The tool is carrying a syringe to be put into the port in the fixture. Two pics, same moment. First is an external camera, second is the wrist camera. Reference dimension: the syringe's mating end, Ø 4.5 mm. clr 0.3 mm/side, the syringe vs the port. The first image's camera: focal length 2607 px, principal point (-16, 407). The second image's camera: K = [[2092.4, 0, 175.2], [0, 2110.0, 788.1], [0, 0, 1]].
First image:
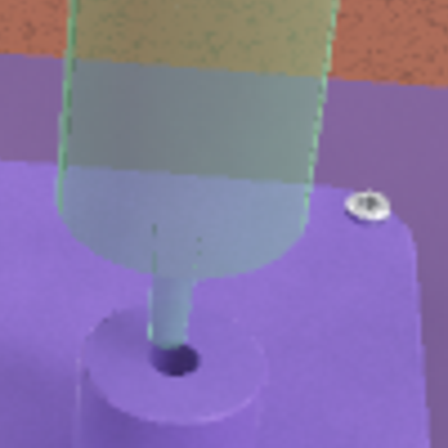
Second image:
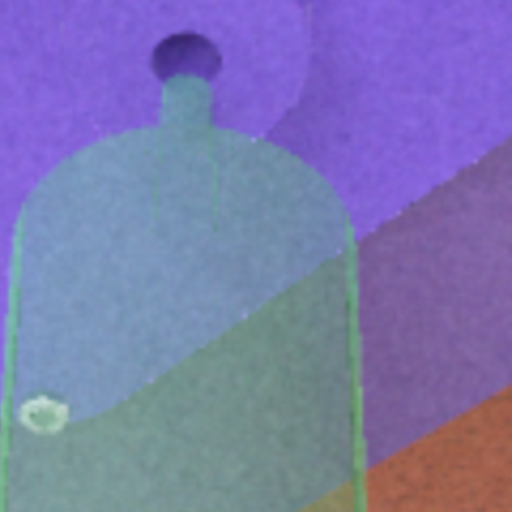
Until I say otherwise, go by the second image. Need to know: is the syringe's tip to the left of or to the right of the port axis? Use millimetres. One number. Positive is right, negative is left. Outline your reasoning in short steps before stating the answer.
Tip at (186, 94), port at (186, 61)
Gap along the axis ≈ 2.1 mm
Pushed straight in, it lands at (186, 75)
Its miss has a component of 0.6 px right
Scale that way ≈ 13.56 px/mm
Offset = 0.6 / 13.56 = 0.0 mm
Answer: 0.0
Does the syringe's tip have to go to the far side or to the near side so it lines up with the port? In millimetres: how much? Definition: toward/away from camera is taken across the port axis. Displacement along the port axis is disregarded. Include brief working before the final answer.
The second image: tip at (186, 94), port at (186, 61)
The first image: tip at (166, 337), port at (173, 358)
Let g be the gap along the axis, d the offset away from the second image's camera, and s the offset to the right in the second image
s ≈ 0.0 mm
In the second image it looks 2.2 mm out along the axis: 0.64 g + 0.77 d = 2.2
In the first image it looks -0.9 mm across the axis (right is positive): -0.75 d - 0.66 s = -0.9
Solving: g = 2.0 mm, d = 1.2 mm
Answer: near side, 1.2 mm
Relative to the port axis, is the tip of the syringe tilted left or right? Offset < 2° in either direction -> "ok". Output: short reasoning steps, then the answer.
Tip at (186, 94)
30 mm back along its center line: (181, 411)
If it were straight, that would be at (188, 406)
The difference has a component of 6.4 px left
At about 15.13 px/mm, that's 6.4 / 15.13 = 0.4 mm
Its back end leans asin(0.4 / 30) = 1° that way, so its tip points right
Answer: ok
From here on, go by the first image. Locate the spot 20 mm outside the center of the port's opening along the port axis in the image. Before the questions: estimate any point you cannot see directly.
(192, 197)
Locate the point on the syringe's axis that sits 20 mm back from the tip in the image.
(184, 171)
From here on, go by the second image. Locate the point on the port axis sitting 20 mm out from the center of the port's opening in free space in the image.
(186, 259)
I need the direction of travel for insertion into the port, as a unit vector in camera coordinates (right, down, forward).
[0.00, -0.85, 0.52]
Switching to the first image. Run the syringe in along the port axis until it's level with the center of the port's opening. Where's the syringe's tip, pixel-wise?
(164, 353)
